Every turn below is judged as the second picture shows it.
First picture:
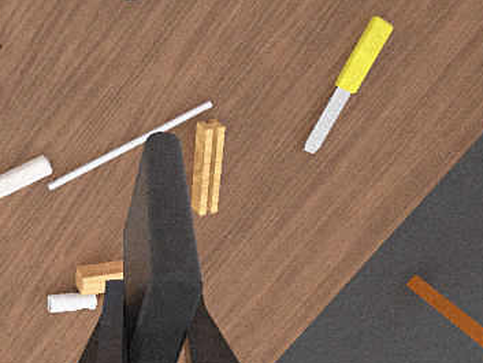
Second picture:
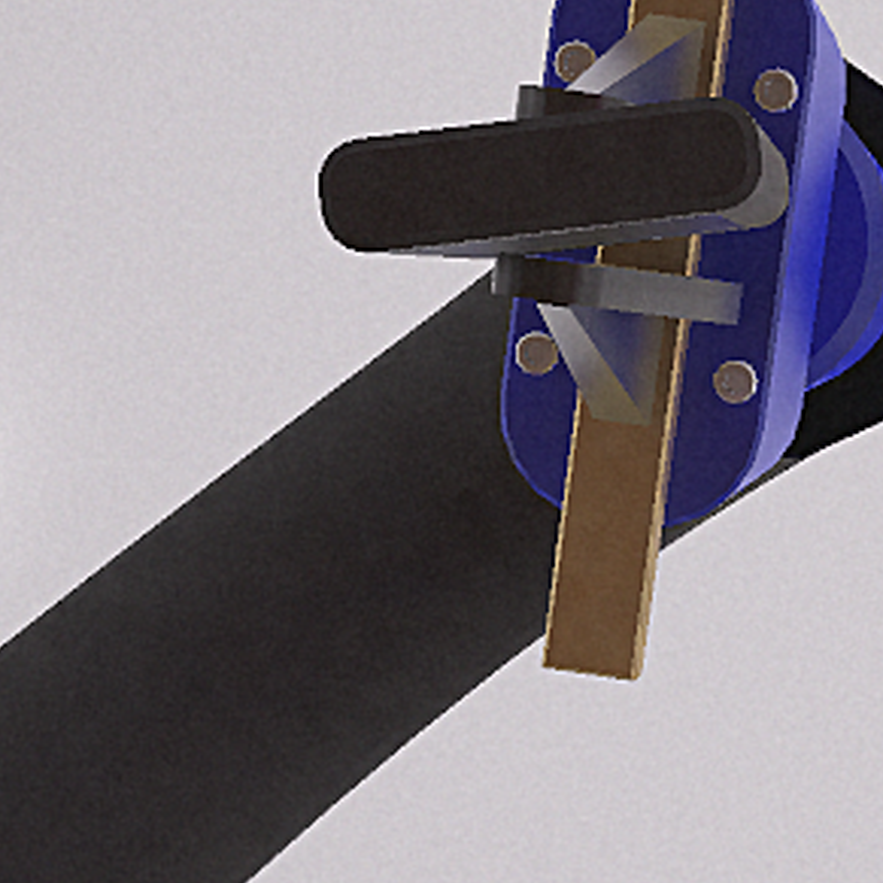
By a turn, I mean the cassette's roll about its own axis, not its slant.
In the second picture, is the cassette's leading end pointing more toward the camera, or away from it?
Toward
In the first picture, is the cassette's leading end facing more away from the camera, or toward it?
Away
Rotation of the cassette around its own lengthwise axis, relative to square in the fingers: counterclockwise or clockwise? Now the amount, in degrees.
Counterclockwise, 14.9 degrees
